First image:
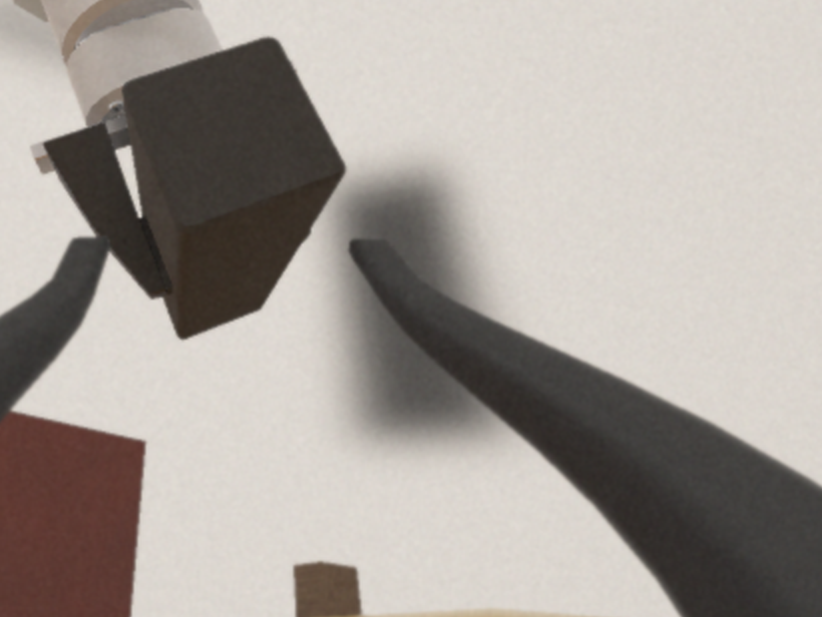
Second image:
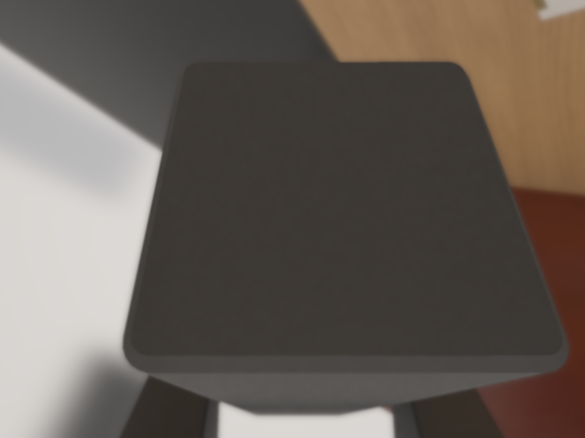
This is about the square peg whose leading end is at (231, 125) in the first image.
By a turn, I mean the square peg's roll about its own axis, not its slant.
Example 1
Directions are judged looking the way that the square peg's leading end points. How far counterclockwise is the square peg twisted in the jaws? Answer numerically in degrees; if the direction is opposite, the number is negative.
0.0
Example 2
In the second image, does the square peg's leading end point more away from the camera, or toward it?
toward
